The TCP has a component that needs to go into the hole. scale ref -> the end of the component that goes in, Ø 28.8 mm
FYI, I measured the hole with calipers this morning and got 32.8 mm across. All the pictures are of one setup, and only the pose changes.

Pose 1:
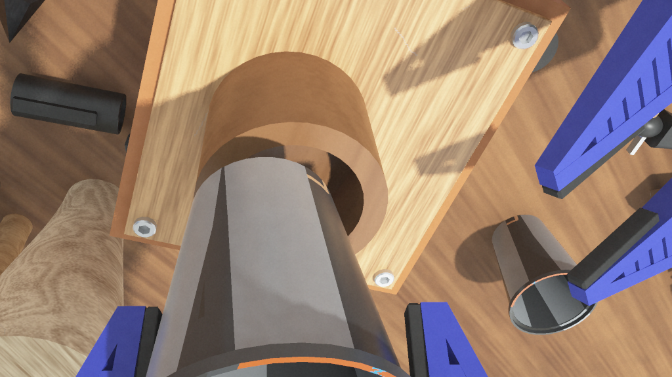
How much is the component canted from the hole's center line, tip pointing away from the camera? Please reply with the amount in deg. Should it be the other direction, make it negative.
-2

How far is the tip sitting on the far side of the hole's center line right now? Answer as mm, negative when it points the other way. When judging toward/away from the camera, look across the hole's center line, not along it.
-7
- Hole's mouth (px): (292, 206)
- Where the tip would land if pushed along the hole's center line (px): (264, 183)
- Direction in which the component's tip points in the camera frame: [-0.14, -0.62, 0.77]

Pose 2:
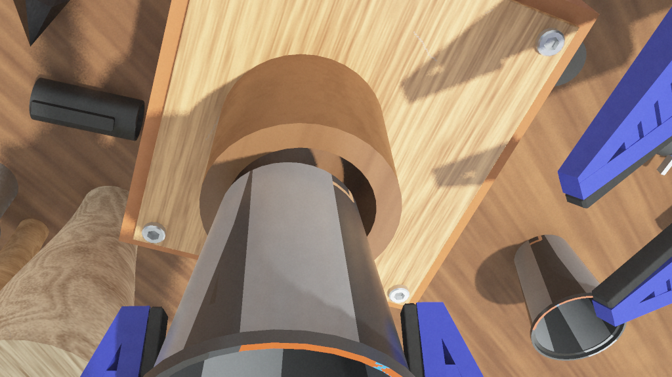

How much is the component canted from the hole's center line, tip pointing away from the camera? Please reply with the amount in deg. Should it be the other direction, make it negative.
0

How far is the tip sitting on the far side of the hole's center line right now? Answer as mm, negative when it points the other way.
-2
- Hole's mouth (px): (301, 212)
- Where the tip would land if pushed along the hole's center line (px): (290, 203)
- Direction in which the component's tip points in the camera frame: [-0.04, -0.57, 0.82]

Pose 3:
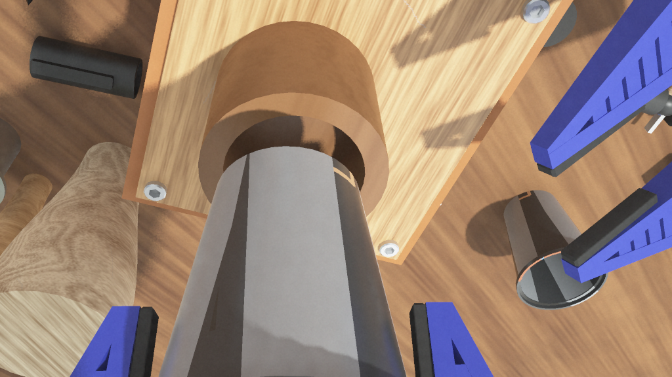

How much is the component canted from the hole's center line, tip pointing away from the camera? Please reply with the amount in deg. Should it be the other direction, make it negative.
-6

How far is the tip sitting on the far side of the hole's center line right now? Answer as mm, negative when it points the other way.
-7
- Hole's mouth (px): (294, 175)
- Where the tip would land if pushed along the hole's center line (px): (289, 150)
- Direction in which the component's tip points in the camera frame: [-0.04, -0.72, 0.69]

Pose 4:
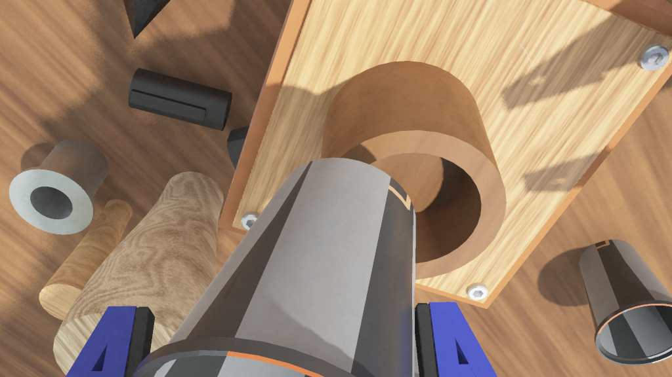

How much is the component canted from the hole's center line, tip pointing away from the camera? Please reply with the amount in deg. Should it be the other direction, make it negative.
-2

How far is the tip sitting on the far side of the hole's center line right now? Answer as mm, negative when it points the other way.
-10
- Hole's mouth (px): (409, 212)
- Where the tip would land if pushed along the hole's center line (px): (347, 177)
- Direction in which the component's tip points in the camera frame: [0.22, -0.61, 0.76]
